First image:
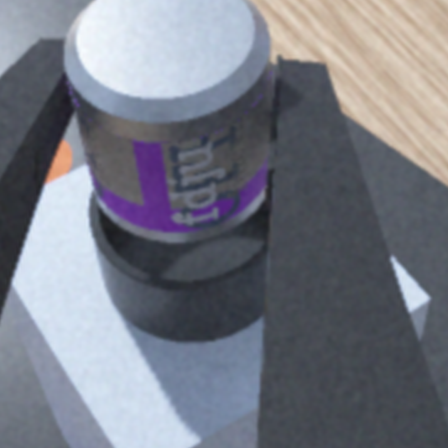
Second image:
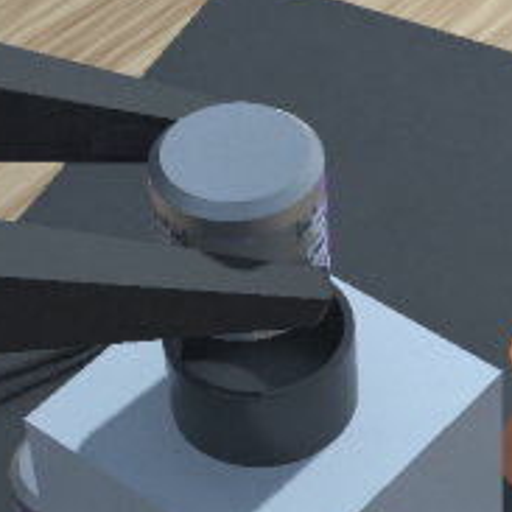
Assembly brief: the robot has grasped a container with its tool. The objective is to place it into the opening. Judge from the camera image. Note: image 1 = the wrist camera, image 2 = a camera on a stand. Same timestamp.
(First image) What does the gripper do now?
Shift the container 1.4 mm away from the camera. Then push it straight in.
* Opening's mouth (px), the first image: [187, 203]
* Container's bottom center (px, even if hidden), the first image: [183, 175]
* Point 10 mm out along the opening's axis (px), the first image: [183, 163]
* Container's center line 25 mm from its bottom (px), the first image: [167, 53]
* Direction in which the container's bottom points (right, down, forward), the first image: [-0.07, 0.70, 0.71]
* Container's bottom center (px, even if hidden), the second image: [245, 289]
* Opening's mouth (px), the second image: [258, 326]
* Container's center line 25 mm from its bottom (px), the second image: [236, 169]
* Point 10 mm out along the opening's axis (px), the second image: [254, 282]
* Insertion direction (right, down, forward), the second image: [0.02, 0.74, 0.67]
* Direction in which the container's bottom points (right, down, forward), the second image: [0.01, 0.76, 0.66]
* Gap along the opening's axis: 9.0 mm
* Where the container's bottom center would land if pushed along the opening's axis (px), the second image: [249, 328]
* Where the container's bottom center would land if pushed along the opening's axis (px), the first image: [186, 211]
